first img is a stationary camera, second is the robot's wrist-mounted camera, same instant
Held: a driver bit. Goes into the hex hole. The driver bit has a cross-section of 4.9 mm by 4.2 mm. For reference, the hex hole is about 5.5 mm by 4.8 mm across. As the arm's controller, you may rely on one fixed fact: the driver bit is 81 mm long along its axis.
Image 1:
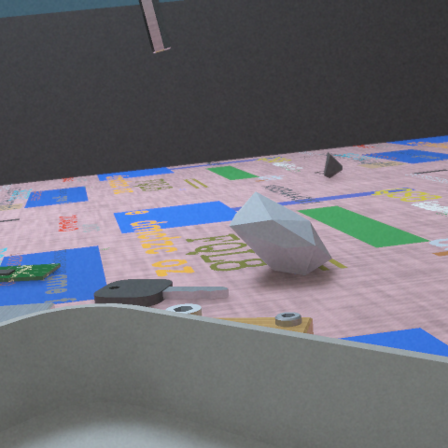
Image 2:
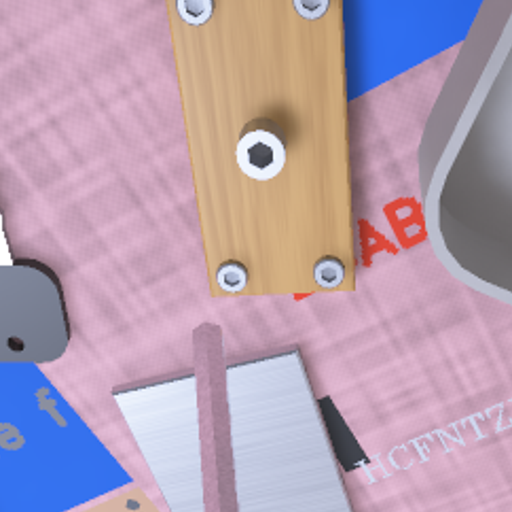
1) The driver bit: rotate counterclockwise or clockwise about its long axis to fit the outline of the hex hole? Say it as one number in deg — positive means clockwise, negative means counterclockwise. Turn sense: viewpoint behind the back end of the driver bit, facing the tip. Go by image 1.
+3
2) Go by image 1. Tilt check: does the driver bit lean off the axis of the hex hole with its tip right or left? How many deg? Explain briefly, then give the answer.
Tip at (162, 50)
10 mm back along its center line: (150, 9)
If it were straight, that would be at (158, 7)
The difference has a component of 7.1 px left
At about 4.15 px/mm, that's 7.1 / 4.15 = 1.7 mm
Its back end leans asin(1.7 / 10) = 10° that way, so its tip points right
Answer: right, 10 degrees
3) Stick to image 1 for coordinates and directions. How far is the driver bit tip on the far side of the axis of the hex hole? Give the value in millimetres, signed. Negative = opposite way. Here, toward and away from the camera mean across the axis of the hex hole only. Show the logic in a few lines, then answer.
Image 1: tip at (162, 50), hex hole at (183, 308)
Image 2: tip at (207, 333), hex hole at (260, 155)
Let g be the gap along the axis, d the offset away from image 1's camera, and s the offset to the right in image 1
s ≈ 0.8 mm
In image 1 it looks 63.3 mm out along the axis: 0.96 g + 0.27 d = 63.3
In image 2 it looks -3.9 mm across the axis (right is positive): -0.85 d - 0.53 s = -3.9
Solving: g = 64.8 mm, d = 4.1 mm
Answer: +4.1
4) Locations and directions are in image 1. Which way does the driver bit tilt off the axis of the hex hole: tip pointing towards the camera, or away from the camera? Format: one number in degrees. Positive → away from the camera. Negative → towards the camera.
+5
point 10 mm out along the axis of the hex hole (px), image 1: (179, 271)
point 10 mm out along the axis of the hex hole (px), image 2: (257, 176)
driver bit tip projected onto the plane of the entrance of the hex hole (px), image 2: (239, 159)
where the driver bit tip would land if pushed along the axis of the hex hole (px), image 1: (186, 304)
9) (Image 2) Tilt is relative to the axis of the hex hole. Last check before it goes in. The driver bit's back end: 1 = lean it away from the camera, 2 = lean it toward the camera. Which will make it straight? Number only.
2
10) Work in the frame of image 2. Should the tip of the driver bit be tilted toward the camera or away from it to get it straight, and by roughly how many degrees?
Away from the camera, 6°
